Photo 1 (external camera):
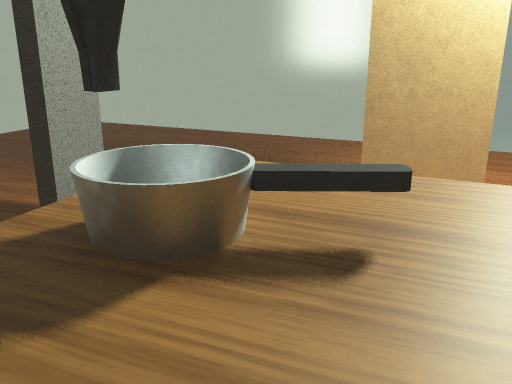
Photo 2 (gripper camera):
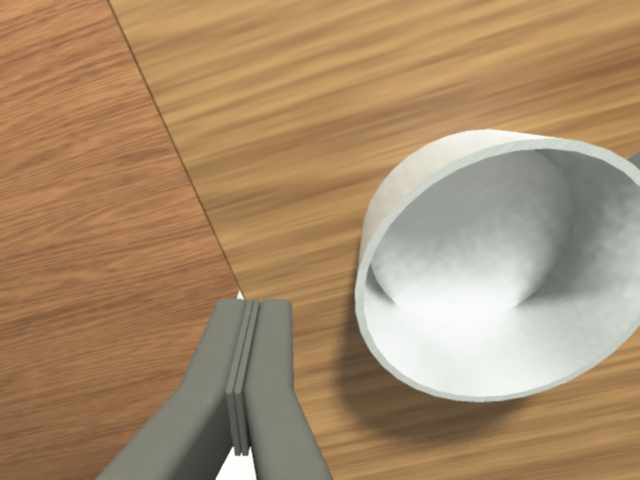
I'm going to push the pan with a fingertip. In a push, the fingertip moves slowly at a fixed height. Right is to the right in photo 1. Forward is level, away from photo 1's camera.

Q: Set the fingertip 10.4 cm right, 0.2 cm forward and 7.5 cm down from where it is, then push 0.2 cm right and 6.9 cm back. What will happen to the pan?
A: It slides, and turns clockwise by about 25° (seen from above).
